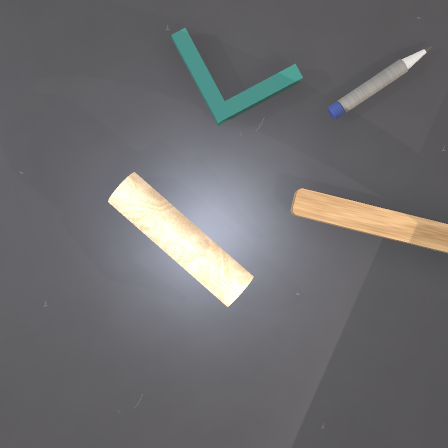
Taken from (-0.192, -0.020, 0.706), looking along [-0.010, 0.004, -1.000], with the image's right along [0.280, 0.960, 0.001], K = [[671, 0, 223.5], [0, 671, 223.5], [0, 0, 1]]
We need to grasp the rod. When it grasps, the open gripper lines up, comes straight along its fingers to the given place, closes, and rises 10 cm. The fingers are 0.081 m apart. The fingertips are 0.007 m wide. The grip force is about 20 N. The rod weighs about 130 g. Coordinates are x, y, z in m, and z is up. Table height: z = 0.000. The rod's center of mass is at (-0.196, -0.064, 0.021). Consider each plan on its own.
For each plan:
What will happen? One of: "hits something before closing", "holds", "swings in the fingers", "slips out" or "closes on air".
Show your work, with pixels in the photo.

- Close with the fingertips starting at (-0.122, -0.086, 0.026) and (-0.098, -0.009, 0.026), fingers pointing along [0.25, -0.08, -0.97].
Open fingertips: (179, 316) and (259, 316)
Their height above the table: 0.026 m
Way in: clear.
Between the pads: nothing. They close 0.006 m to the side of it.
Answer: closes on air

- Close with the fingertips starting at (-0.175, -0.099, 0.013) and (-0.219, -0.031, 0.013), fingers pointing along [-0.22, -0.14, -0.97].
Open fingertips: (154, 268) and (205, 209)
Their height above the table: 0.013 m
Way in: clear.
The fingers overlap it by 0.030 m from their tips.
Width at the pads: 0.040 m
Once gripped, the pads press on it head-on.
Weight: about 130 g
Center of mass: (181, 239)
The pads can hold that.
Answer: holds
